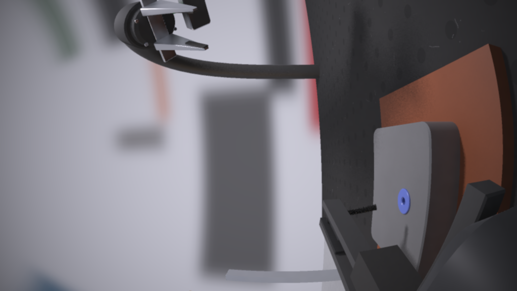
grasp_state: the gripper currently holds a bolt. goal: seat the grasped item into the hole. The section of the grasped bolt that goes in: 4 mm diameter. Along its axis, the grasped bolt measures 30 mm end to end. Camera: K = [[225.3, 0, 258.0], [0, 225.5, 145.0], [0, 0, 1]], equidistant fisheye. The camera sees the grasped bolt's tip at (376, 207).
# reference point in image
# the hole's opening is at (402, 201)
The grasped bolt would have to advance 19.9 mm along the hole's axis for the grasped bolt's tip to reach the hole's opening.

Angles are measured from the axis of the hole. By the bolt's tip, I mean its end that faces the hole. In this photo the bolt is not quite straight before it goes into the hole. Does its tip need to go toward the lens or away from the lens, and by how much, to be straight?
Away from the lens, 12°

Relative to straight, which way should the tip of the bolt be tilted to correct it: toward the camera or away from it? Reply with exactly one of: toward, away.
away
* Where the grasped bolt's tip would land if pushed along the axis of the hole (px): (404, 203)
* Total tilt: 14°
